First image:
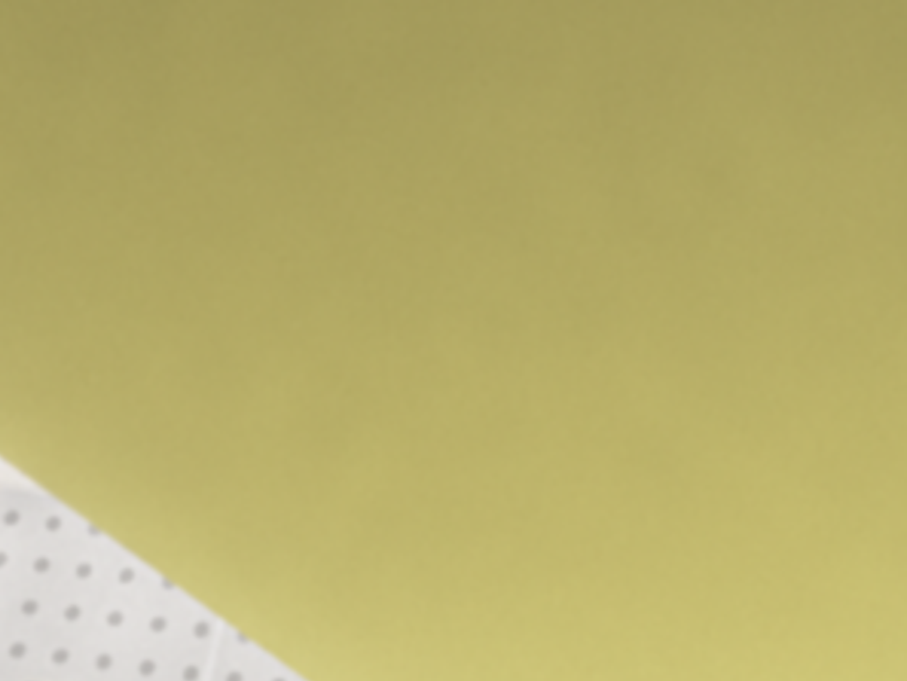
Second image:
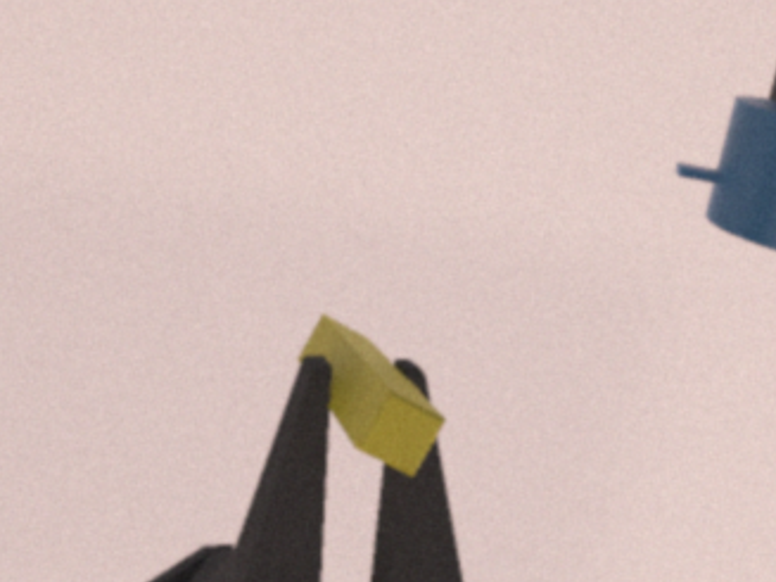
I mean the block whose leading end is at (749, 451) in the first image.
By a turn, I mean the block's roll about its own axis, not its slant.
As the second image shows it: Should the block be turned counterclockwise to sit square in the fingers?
yes

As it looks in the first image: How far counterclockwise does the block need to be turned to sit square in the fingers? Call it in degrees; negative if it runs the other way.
-25

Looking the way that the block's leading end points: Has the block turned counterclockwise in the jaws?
yes
